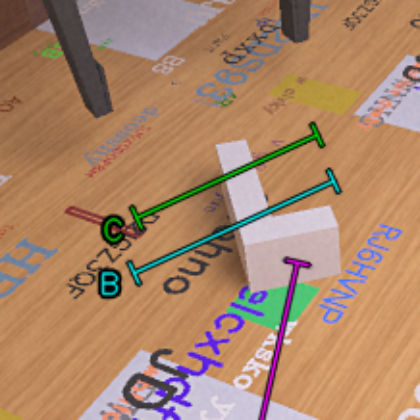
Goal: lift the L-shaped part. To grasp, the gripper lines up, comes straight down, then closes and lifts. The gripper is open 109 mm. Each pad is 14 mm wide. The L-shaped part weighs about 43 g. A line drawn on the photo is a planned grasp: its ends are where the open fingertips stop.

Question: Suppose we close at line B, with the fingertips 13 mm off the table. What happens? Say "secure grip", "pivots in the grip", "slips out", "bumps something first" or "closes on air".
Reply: secure grip
